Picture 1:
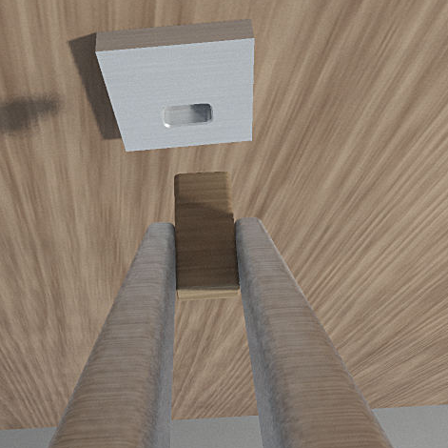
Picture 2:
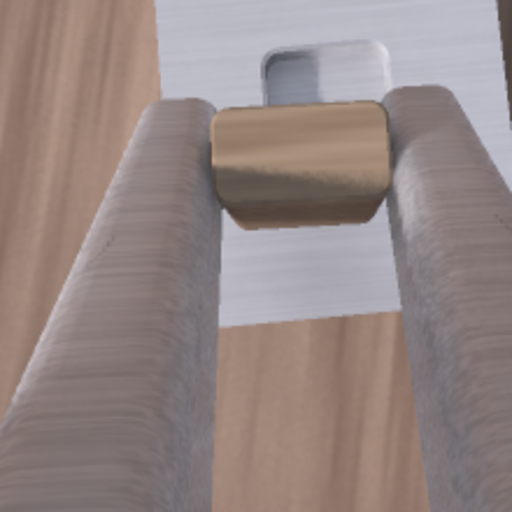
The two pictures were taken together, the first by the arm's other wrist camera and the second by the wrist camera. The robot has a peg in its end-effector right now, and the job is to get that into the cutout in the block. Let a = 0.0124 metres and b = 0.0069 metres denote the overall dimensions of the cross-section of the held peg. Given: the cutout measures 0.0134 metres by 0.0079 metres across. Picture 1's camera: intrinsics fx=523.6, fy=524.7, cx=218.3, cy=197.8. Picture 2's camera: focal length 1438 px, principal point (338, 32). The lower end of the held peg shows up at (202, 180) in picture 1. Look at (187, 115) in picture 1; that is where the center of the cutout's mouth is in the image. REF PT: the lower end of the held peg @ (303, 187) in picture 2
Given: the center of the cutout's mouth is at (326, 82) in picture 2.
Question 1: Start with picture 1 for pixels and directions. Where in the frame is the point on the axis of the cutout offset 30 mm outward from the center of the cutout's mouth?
(193, 207)

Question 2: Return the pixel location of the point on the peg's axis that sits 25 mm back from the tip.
(207, 284)

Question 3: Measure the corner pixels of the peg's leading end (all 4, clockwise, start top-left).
(173, 173), (229, 170), (229, 187), (175, 190)

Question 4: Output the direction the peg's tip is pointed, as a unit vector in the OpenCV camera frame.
[-0.06, -0.85, 0.53]

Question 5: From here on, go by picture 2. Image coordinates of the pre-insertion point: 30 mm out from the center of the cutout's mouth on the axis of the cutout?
(323, 29)

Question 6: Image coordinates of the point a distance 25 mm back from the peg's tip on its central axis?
(301, 155)

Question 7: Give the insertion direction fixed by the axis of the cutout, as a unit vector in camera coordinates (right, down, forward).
[0.00, 0.19, 0.98]

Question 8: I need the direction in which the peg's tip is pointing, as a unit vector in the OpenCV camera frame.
[-0.02, 0.20, 0.98]

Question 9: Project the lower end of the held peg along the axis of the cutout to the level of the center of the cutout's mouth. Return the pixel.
(311, 213)

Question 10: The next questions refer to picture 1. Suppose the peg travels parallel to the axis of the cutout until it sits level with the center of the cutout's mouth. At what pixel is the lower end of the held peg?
(194, 77)

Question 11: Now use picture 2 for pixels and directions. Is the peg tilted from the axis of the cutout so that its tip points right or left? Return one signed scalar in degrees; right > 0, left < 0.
-1

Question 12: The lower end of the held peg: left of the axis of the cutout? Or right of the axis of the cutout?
left

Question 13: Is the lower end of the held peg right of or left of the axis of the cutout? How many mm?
left, 2 mm

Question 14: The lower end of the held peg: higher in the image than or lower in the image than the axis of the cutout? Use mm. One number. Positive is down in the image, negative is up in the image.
14

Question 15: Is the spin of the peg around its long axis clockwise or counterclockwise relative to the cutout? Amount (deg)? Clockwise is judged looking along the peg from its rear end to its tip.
clockwise, 2°
